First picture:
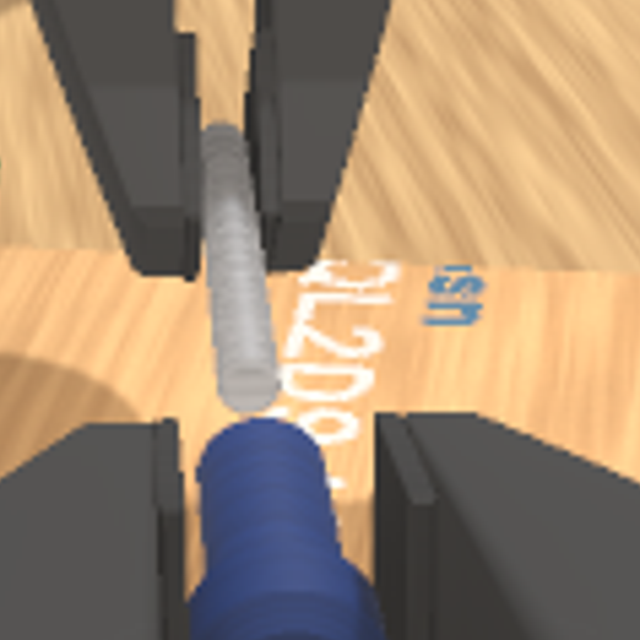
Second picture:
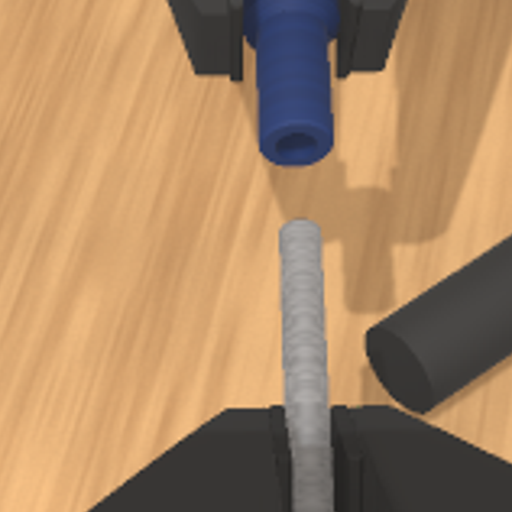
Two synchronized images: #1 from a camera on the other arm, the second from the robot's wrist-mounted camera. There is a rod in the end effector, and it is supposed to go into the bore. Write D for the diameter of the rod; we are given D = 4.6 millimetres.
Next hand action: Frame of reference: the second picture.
It's lined up and straight, so push it straight in.
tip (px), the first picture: (249, 390)
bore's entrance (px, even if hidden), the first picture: (260, 470)
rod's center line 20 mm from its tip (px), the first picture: (234, 262)
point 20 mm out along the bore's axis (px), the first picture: (240, 331)
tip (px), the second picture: (299, 228)
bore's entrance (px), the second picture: (296, 146)
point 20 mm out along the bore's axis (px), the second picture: (303, 301)
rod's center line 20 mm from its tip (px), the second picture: (306, 392)
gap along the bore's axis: 10.9 mm
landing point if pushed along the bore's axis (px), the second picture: (296, 146)
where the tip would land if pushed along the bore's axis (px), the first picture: (260, 469)
